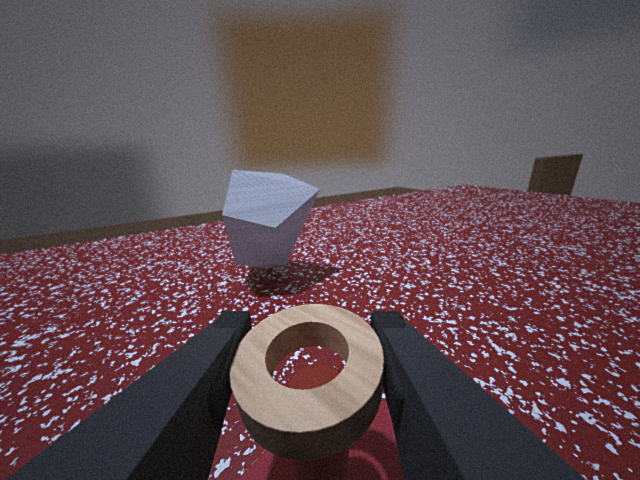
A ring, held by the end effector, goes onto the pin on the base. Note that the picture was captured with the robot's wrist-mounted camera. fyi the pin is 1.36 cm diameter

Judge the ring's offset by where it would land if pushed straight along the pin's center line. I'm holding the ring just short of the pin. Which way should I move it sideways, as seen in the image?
Right.

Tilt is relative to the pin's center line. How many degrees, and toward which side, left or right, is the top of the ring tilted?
3 degrees, left

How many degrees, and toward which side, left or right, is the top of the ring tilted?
3 degrees, left

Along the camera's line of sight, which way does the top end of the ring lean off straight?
Toward the camera

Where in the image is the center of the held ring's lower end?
[310, 377]

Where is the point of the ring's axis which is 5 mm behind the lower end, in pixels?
[308, 359]

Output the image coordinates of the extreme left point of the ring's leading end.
[240, 386]

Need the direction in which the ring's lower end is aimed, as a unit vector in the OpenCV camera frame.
[0.08, 0.92, 0.39]

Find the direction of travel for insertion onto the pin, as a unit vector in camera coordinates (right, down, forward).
[0.04, 0.94, 0.34]

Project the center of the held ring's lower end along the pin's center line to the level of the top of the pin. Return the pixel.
[311, 385]

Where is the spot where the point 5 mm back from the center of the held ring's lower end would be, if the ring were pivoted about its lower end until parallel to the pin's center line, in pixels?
[309, 358]
